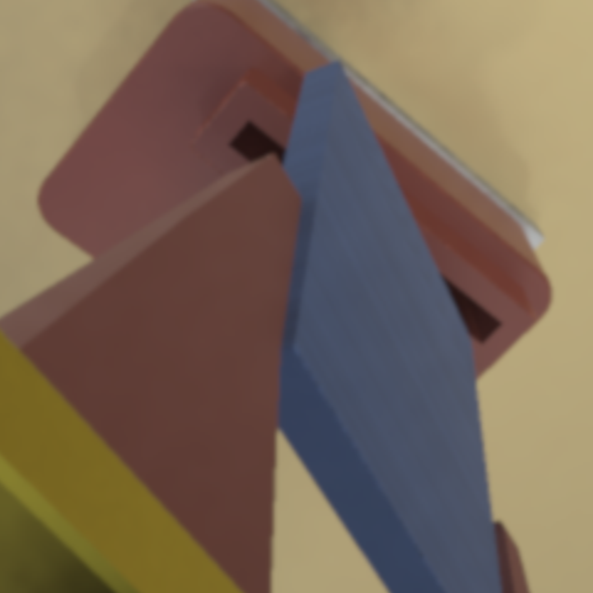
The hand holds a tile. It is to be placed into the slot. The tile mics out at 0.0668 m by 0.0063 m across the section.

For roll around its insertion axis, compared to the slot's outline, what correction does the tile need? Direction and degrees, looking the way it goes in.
Counterclockwise 26°

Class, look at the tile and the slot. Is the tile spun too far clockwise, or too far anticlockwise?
clockwise

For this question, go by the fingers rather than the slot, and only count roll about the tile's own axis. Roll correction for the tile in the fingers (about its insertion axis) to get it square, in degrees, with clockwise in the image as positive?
-3°

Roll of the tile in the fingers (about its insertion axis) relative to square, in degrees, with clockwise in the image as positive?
3°

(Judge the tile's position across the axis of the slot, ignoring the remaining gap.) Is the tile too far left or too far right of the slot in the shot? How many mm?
Right, 5.1 mm

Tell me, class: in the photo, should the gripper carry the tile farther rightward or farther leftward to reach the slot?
It should carry it farther leftward.

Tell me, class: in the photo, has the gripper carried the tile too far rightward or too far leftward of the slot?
It has carried it too far rightward.

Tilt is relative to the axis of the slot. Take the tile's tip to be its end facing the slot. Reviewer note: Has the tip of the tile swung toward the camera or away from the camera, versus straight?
The tip has swung 10° toward the camera.

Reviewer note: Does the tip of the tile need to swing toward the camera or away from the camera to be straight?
The tip needs to swing 10° away from the camera.

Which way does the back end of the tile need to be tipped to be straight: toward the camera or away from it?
The back end needs to be tipped toward the camera.

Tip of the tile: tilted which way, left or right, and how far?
3° to the right

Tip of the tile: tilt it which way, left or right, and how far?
3° to the left

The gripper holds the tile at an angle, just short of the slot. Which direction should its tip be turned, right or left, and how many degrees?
Left, 3 degrees

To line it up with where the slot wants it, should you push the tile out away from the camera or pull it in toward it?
Push out

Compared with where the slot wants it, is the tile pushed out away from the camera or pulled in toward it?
Pulled in
